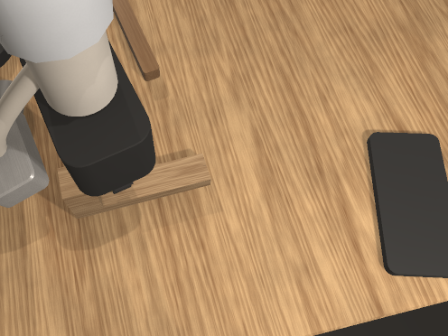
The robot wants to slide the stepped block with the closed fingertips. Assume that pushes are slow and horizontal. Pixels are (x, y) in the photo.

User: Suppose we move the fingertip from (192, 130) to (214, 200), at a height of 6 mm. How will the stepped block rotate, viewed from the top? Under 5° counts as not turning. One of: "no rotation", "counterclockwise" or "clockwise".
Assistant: clockwise
